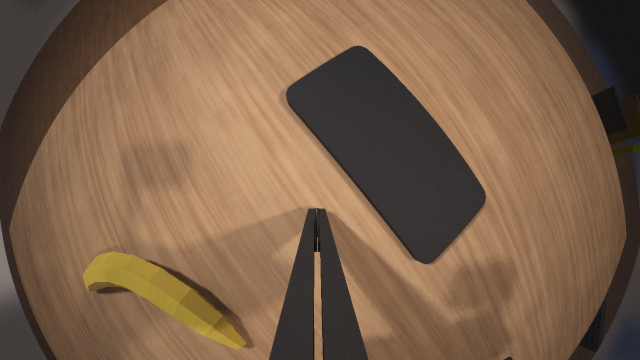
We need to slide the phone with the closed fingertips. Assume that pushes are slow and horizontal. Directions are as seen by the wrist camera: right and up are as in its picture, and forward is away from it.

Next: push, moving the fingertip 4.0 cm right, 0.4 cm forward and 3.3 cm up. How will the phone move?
It slides along with almost no turn.

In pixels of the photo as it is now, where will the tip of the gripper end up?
[375, 162]
